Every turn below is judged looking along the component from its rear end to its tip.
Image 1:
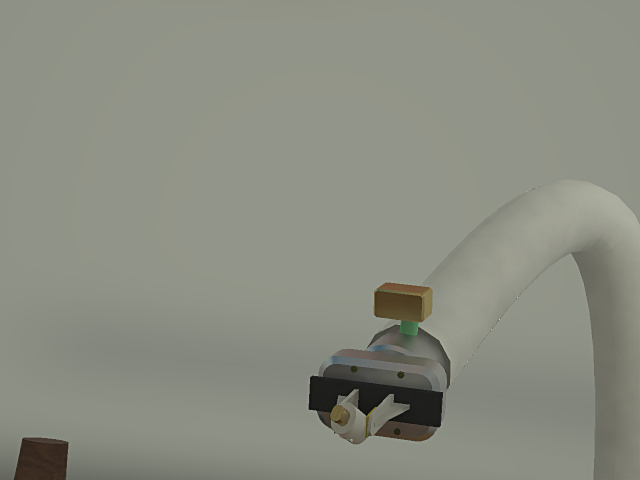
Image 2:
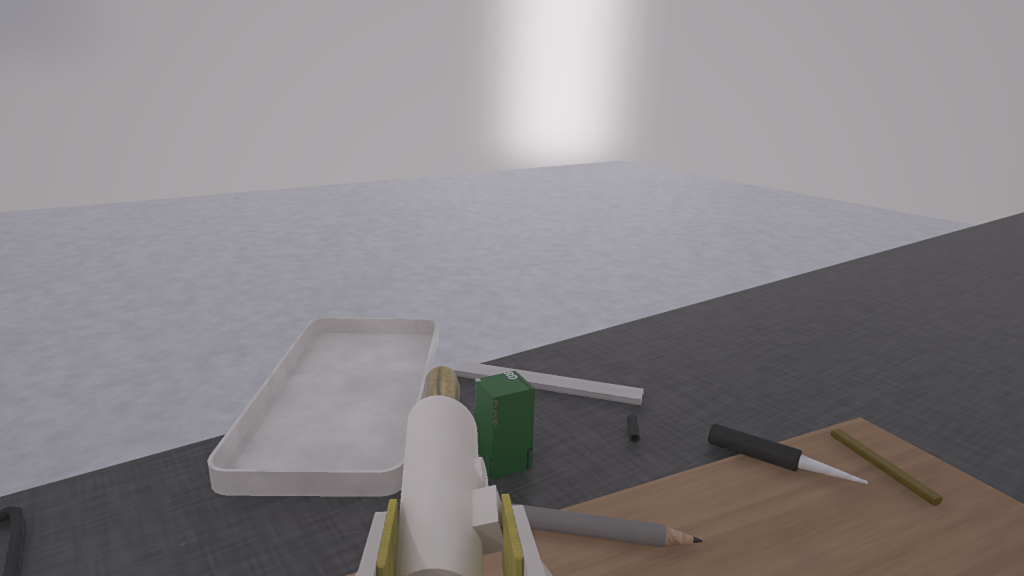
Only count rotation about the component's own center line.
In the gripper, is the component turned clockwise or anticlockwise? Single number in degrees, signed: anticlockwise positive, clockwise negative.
14

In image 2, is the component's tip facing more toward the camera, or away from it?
Away
